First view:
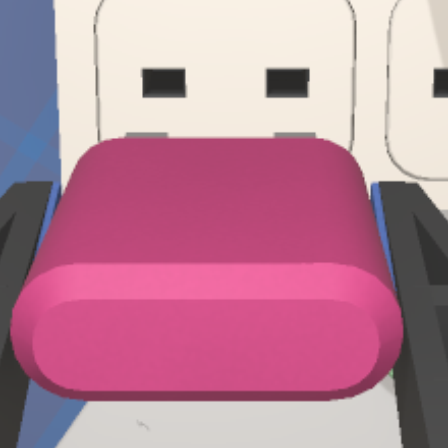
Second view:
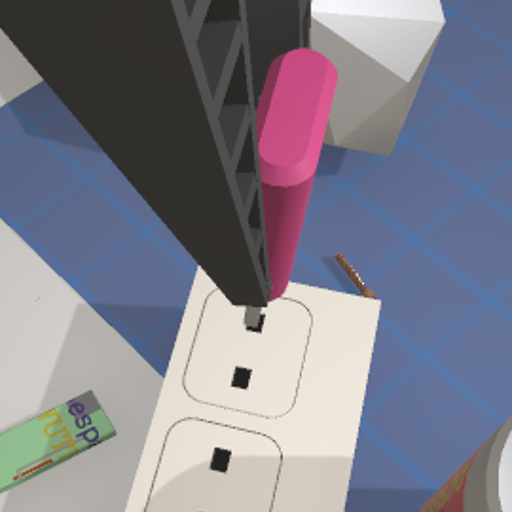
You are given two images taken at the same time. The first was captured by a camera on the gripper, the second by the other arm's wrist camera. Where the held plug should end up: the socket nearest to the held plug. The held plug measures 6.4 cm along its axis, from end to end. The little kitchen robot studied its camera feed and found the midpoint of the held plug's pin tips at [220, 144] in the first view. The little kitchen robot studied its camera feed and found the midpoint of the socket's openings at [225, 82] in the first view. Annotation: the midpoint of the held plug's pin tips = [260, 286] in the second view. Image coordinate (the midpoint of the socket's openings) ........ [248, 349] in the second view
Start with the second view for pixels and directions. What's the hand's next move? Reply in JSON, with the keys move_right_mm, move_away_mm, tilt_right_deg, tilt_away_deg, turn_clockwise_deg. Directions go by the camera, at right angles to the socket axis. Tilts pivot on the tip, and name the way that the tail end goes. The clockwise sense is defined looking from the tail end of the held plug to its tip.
{"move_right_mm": 0.0, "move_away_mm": 0.0, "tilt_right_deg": 0, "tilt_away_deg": 0, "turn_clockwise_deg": 0}
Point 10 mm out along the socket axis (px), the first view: [224, 98]
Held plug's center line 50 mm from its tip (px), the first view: [210, 286]
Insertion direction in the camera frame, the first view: [0.00, -0.24, 0.97]
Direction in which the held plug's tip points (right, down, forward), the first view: [0.00, -0.24, 0.97]
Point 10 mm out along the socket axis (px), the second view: [251, 333]
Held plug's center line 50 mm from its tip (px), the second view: [284, 154]
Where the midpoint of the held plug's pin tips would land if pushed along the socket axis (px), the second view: [248, 349]
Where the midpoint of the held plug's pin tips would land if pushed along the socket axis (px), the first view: [225, 83]
